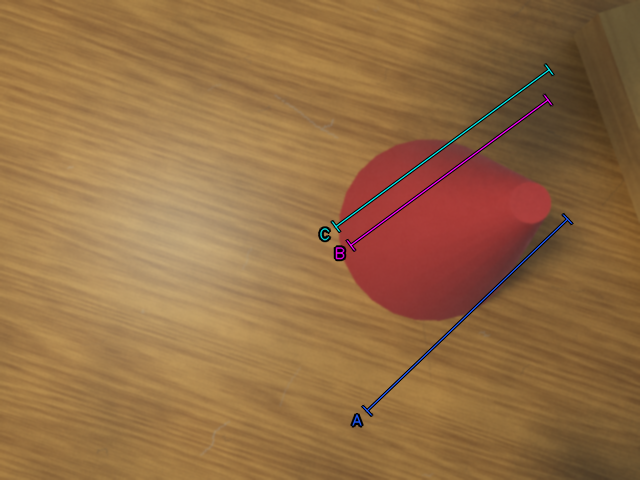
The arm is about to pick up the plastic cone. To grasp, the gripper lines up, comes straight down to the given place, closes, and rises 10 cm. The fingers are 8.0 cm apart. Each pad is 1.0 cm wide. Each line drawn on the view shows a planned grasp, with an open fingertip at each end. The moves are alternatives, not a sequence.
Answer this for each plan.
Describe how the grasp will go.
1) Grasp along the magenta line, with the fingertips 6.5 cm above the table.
It slips out of the fingers as they lift.
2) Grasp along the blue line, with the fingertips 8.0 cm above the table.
A finger catches its edge, and pushes it aside.
